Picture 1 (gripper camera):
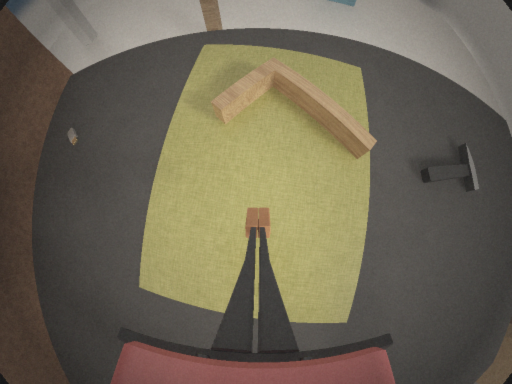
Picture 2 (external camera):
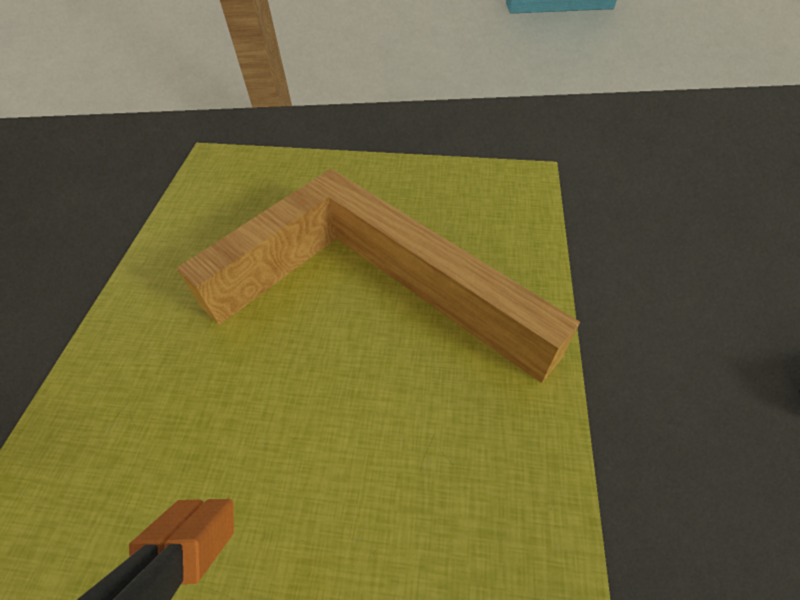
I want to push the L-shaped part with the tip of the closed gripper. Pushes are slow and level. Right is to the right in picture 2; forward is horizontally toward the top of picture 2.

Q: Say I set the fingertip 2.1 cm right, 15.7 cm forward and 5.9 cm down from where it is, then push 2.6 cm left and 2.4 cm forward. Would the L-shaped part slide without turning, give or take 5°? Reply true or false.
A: true
